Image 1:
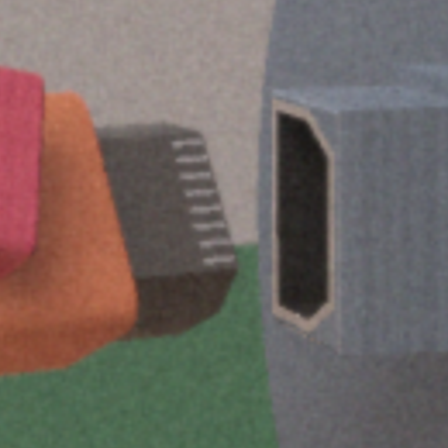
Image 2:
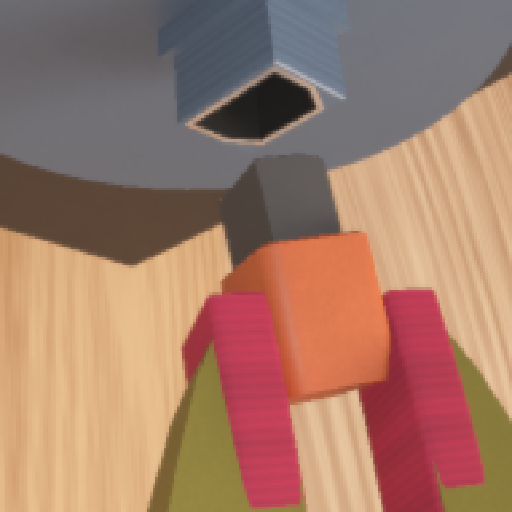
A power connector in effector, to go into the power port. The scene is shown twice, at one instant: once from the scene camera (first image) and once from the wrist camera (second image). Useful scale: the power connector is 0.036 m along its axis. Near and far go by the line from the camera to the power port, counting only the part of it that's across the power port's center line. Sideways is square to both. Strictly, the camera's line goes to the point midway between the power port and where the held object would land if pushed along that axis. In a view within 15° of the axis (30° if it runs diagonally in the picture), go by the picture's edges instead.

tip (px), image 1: (188, 220)
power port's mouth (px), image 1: (302, 218)
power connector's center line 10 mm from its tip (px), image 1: (102, 227)
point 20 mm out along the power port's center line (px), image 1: (111, 225)
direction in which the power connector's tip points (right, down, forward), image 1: [0.93, -0.02, 0.37]
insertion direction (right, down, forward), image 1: [0.99, -0.01, 0.14]
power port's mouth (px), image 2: (261, 112)
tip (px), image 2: (272, 177)
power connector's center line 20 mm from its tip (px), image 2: (299, 296)
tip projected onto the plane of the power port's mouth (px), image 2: (266, 112)
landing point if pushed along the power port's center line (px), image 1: (306, 215)
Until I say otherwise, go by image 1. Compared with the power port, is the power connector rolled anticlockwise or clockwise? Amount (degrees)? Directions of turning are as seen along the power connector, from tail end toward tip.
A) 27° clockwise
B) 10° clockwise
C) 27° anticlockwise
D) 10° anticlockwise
C
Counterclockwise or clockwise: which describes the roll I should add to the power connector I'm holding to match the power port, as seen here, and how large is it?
Clockwise, 27°.
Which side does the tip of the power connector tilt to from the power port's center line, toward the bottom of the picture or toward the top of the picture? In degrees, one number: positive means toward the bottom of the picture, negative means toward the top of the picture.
-3
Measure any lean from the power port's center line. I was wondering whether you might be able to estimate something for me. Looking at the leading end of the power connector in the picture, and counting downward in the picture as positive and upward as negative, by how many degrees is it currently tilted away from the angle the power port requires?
-3°
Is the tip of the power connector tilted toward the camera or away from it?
away
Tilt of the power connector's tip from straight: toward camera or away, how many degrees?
Away, 13°
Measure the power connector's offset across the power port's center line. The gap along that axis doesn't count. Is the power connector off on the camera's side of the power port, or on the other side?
the camera's side
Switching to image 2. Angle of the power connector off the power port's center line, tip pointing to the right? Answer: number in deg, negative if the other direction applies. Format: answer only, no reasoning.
-9
